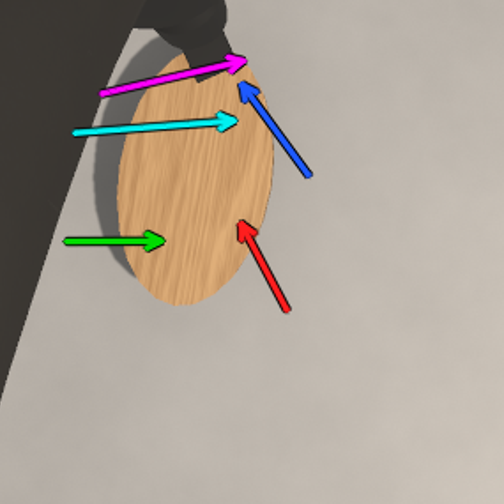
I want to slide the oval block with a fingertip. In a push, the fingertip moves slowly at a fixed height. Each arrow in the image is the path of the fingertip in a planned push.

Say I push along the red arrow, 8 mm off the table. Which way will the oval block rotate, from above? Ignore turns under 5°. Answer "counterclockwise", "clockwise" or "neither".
neither
